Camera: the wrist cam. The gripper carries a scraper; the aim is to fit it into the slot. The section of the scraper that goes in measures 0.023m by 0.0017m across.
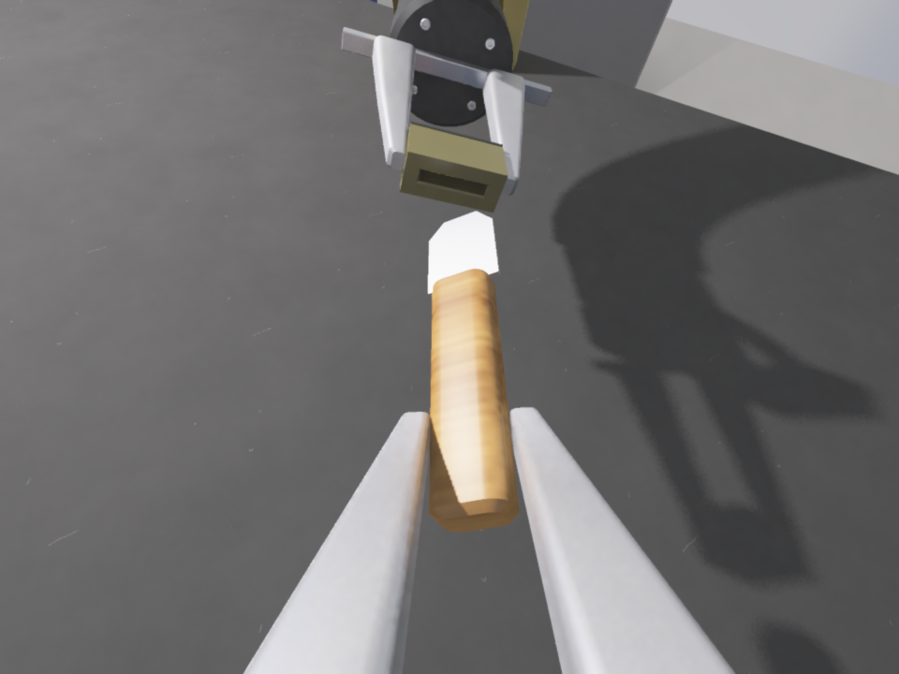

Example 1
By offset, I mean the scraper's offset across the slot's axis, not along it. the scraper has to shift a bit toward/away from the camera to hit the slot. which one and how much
toward, 1.0 mm
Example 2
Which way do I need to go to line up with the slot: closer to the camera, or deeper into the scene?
Closer to the camera.
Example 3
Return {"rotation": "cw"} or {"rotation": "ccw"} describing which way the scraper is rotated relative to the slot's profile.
{"rotation": "ccw"}
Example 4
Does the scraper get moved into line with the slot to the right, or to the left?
left
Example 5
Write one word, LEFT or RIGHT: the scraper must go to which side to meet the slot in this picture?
LEFT
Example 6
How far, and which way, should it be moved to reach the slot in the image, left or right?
2.1 mm left
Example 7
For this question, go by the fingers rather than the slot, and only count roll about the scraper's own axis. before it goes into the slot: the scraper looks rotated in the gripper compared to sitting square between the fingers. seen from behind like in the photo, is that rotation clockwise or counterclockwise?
counterclockwise
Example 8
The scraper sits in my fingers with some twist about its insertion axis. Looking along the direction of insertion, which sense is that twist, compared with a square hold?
Counterclockwise
